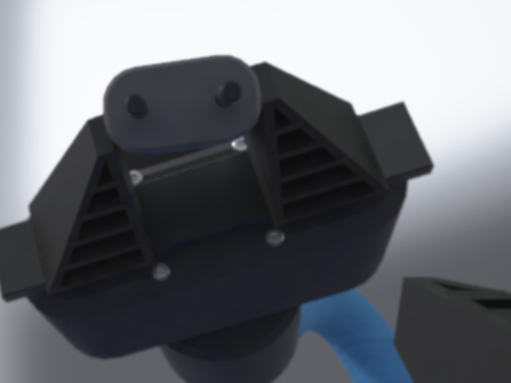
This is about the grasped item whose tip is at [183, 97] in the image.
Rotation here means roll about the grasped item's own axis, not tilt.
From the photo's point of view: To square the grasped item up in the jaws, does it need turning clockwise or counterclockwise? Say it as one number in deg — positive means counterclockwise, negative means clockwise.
10

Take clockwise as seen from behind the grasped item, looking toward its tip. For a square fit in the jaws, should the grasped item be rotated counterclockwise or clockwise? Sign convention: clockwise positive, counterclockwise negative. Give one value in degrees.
10

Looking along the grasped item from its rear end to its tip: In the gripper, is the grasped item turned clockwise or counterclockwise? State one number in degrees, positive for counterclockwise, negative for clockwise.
10
